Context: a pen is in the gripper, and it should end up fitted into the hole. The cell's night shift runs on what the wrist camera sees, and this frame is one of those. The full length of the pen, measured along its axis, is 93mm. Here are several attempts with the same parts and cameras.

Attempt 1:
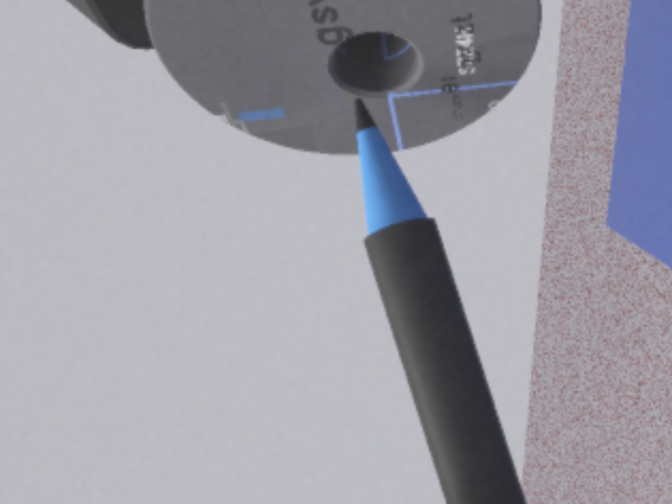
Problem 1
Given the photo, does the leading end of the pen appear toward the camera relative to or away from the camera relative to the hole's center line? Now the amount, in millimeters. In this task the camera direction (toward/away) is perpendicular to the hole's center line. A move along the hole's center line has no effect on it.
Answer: Away, 1.9 mm
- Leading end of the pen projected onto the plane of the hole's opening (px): (355, 76)

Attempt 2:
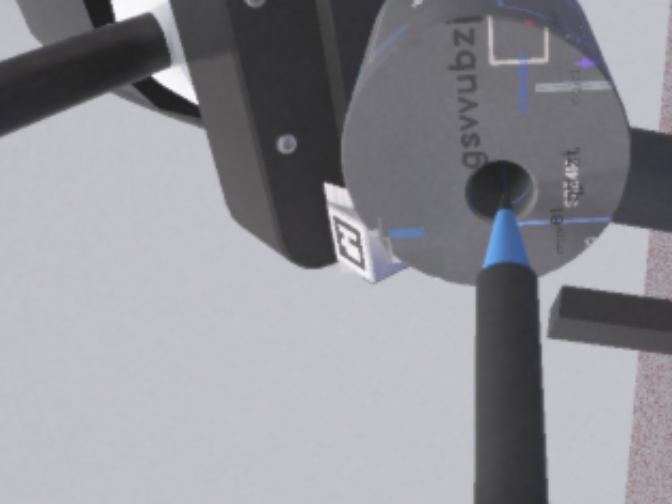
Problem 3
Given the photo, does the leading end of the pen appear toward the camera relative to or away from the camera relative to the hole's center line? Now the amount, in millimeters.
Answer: Toward, 0.1 mm
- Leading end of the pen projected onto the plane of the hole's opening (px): (504, 191)

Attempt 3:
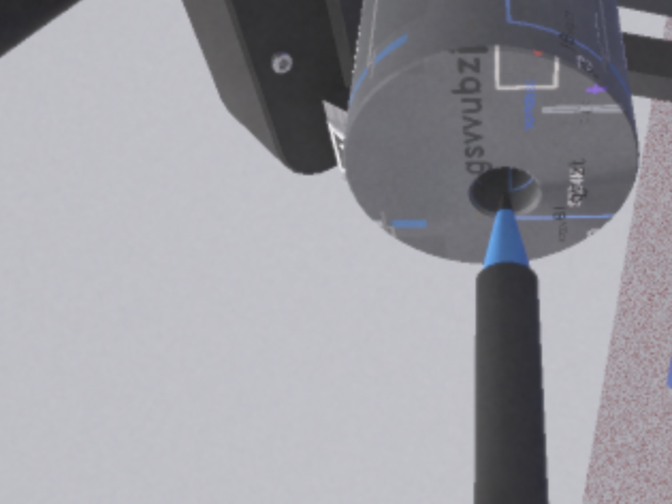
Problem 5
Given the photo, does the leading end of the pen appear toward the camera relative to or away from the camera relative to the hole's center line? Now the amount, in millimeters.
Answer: 0.0 mm
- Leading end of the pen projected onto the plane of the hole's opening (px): (505, 193)
